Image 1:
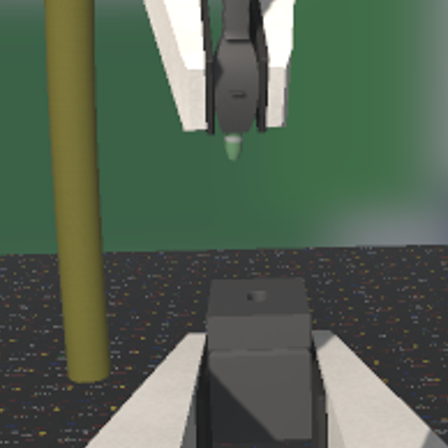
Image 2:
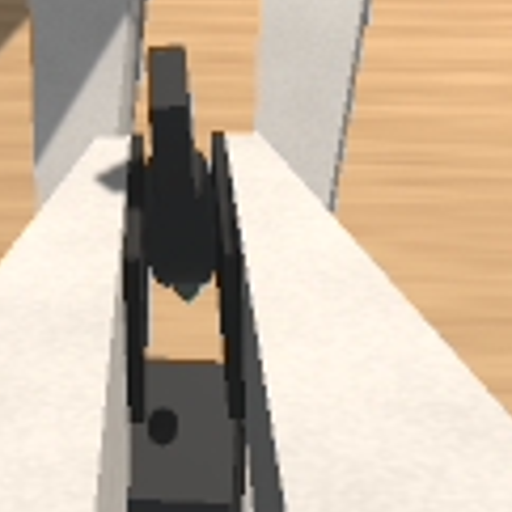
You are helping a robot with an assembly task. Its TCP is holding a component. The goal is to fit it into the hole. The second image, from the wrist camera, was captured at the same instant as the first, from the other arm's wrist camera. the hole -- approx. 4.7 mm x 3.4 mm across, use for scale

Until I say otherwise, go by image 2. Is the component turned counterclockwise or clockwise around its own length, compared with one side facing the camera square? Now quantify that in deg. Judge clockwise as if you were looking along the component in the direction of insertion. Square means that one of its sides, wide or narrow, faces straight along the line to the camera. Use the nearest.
Hard to tell from this view: probably between 16 degrees clockwise and 16 degrees counterclockwise. I'd look again from closer, or from another side.
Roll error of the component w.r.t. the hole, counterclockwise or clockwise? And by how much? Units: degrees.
Unclear from this view: somewhere between 13 degrees clockwise and 19 degrees counterclockwise. A closer look or another angle would help.
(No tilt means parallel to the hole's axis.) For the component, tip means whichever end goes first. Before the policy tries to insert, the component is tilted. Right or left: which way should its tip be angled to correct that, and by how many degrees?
Left, 2 degrees
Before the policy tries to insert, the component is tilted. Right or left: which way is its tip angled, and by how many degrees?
Right, 2 degrees
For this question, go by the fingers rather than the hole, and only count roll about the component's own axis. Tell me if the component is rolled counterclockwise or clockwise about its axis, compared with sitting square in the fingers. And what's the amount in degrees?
Hard to tell from this view: somewhere between 18 degrees clockwise and 14 degrees counterclockwise. I'd look again from closer, or from another side.
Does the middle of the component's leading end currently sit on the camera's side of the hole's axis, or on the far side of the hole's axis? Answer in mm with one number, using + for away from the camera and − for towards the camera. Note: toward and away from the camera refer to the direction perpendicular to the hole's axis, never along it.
+1.4
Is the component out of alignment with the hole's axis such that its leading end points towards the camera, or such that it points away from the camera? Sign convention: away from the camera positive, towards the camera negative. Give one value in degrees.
-3
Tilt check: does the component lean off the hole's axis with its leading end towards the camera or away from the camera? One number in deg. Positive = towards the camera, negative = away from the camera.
+3
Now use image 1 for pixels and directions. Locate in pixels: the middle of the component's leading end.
(233, 158)
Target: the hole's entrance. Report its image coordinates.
(257, 296)
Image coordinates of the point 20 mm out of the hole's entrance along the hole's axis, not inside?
(254, 184)
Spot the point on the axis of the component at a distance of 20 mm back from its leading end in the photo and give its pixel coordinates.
(235, 35)
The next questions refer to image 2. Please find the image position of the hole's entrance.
(162, 426)
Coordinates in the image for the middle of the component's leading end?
(187, 293)
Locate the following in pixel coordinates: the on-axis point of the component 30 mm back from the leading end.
(168, 97)
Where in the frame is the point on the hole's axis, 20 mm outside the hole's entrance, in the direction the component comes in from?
(157, 331)
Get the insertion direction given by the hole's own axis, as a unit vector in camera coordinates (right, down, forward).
[0.02, 0.75, 0.67]
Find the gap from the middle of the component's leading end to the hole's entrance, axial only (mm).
24.9 mm
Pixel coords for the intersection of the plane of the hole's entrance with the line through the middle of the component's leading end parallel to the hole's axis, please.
(190, 414)
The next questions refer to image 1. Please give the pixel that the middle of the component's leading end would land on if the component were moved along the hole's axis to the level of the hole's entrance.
(238, 300)
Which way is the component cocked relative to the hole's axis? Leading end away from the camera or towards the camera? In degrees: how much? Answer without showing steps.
away, 3 degrees
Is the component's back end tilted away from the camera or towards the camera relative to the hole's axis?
towards
